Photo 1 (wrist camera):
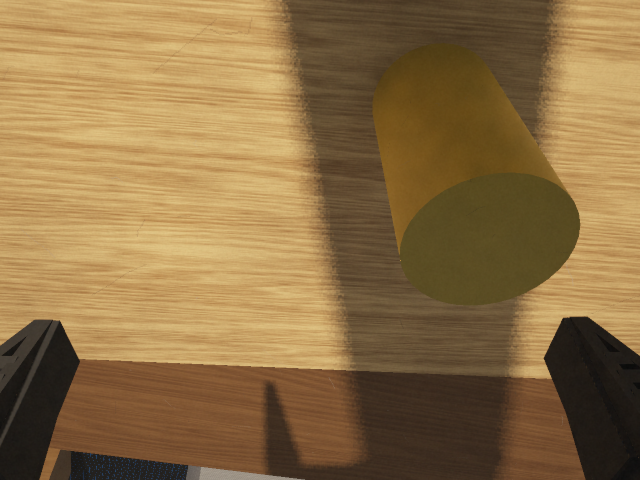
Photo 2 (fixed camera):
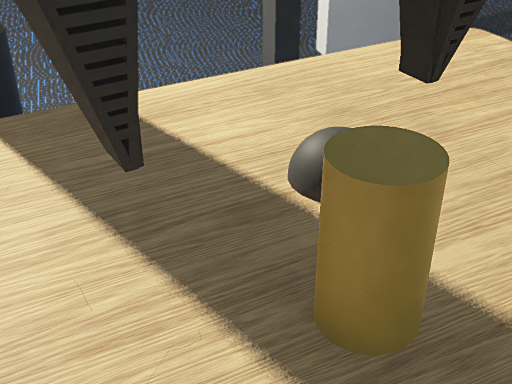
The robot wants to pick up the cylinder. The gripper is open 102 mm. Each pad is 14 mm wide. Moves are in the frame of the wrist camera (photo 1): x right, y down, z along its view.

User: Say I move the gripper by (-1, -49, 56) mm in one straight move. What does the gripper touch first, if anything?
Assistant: The cylinder

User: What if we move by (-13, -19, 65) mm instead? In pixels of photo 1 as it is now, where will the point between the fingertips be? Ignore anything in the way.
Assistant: (277, 245)

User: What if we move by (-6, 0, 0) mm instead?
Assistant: (285, 339)

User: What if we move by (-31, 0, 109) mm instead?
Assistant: (243, 289)

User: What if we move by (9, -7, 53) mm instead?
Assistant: (342, 284)

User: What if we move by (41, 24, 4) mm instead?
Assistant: (499, 447)

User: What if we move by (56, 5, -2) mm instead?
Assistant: (579, 365)

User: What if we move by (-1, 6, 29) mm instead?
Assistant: (309, 341)

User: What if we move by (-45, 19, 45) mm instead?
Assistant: (163, 372)
